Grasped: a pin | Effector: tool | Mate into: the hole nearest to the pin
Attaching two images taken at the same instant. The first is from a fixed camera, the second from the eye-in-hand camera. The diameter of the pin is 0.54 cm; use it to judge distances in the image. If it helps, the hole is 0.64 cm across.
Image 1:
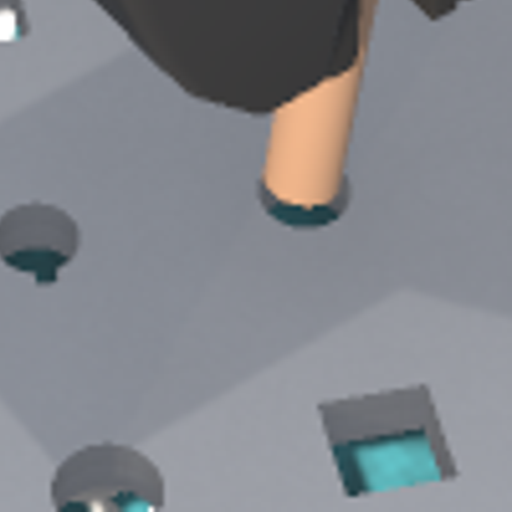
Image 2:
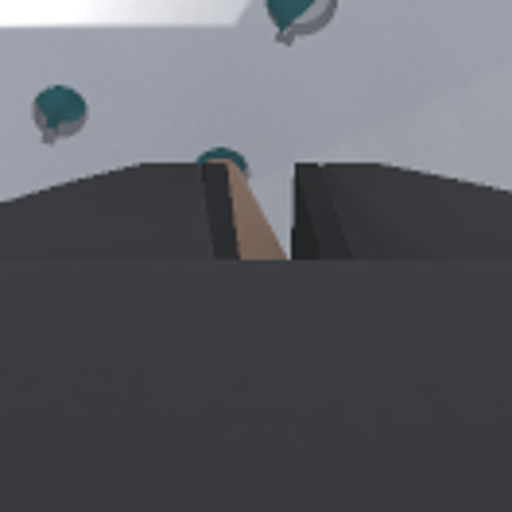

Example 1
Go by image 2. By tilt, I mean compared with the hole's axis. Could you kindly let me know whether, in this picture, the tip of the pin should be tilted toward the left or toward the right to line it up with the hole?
The tip should be tilted toward the right.
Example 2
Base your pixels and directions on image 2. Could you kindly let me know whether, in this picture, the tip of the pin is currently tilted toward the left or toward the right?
The tip is tilted toward the left.
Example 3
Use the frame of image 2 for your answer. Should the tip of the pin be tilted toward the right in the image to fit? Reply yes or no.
yes
